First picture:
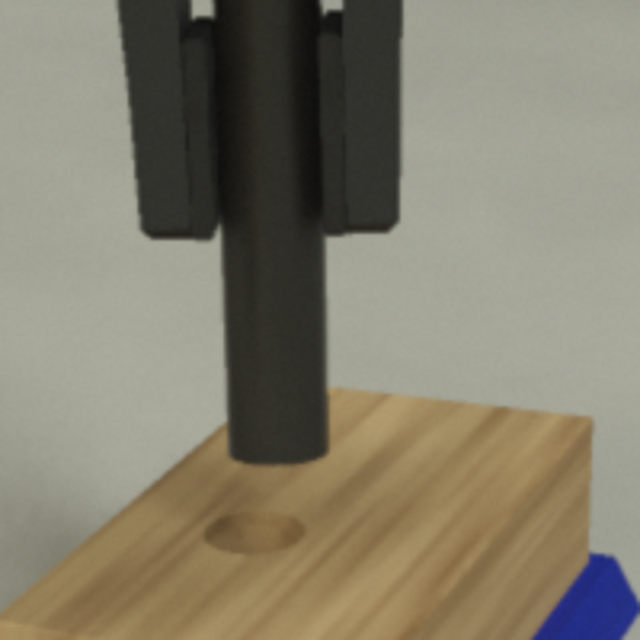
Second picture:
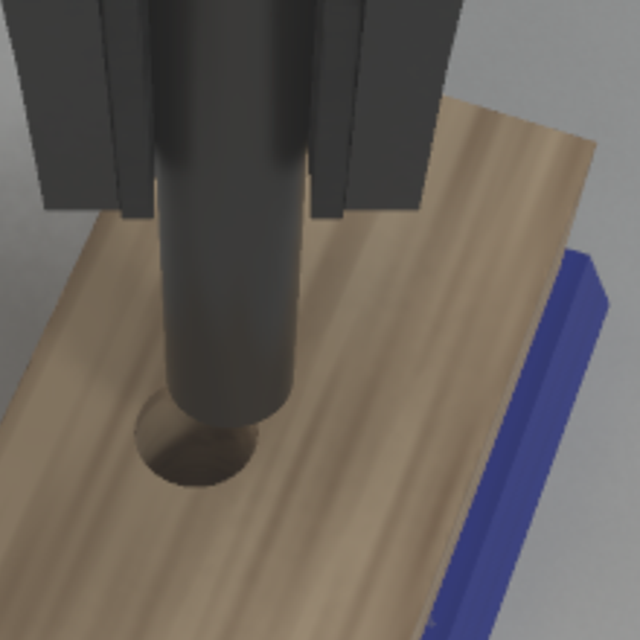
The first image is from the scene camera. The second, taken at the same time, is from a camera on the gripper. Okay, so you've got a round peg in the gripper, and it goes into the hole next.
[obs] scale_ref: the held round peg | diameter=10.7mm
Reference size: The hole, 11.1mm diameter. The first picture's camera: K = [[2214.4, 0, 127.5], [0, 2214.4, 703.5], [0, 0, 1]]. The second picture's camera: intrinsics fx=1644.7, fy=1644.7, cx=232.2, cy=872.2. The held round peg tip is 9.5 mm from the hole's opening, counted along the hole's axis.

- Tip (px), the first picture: (278, 451)
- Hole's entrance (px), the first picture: (254, 532)
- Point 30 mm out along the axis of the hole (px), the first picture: (241, 262)
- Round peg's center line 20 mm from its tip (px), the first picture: (273, 262)
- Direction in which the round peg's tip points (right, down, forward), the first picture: [0.05, 0.92, 0.39]
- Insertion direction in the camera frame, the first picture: [0.07, 0.87, 0.48]
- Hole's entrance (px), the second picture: (196, 432)
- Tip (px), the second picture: (229, 375)
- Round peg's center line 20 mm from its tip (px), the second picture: (231, 191)
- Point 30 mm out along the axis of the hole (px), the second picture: (187, 206)
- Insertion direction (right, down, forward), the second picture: [0.00, 0.28, 0.96]
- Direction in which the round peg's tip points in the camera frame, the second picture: [-0.01, 0.39, 0.92]
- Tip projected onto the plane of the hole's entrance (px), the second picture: (230, 436)
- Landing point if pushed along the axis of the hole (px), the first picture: (281, 533)
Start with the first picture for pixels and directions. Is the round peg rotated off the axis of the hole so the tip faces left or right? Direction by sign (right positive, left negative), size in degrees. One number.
-1
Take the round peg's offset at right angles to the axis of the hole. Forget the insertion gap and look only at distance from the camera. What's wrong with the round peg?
Too close to the camera.
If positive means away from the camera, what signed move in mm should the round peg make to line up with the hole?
+0.7 mm
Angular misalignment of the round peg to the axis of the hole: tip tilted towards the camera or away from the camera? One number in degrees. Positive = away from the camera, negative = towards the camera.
-6
